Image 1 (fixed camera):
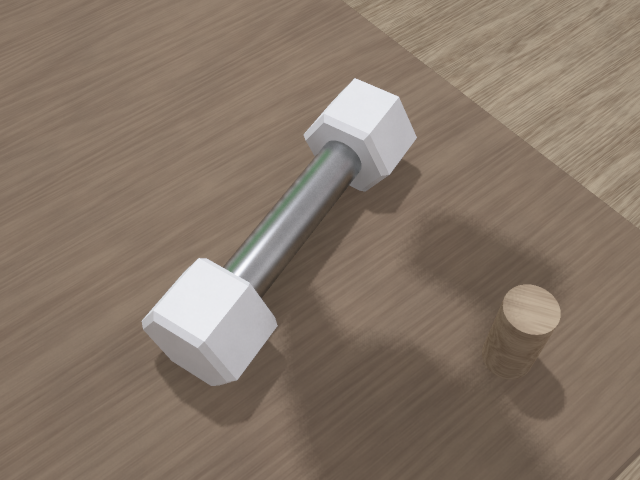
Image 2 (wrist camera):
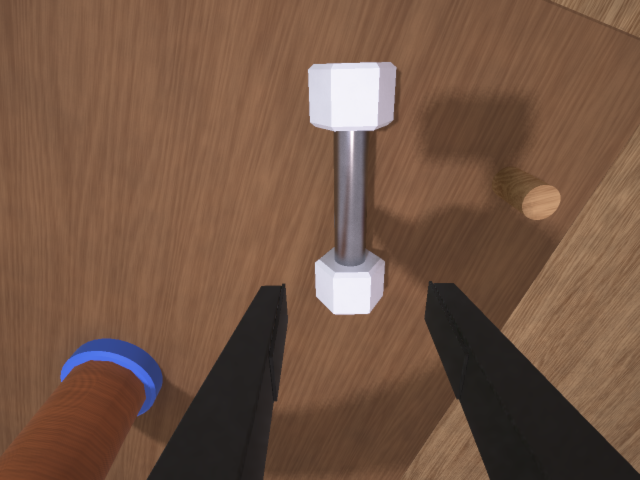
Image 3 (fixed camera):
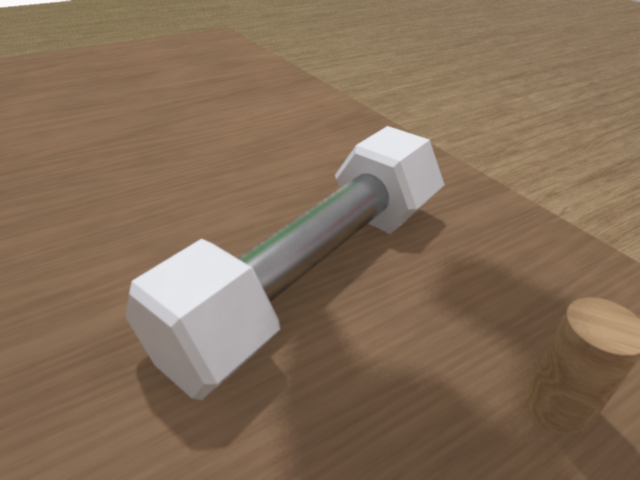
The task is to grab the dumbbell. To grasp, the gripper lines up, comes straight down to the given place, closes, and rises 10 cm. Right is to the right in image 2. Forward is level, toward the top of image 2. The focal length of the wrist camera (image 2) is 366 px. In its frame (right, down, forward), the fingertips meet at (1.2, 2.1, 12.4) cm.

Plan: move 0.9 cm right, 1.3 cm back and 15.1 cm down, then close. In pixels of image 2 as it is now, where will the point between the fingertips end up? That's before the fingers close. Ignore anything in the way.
(350, 195)

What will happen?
It's held firmly, and lifts cleanly.

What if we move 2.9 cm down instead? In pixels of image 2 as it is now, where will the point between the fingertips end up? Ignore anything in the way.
(350, 260)

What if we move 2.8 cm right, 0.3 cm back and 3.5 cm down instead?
(414, 259)

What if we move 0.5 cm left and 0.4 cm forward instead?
(342, 293)

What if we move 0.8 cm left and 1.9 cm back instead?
(332, 344)

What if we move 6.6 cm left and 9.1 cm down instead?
(226, 207)

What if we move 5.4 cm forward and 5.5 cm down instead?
(350, 113)

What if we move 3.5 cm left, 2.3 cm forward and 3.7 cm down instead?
(264, 199)
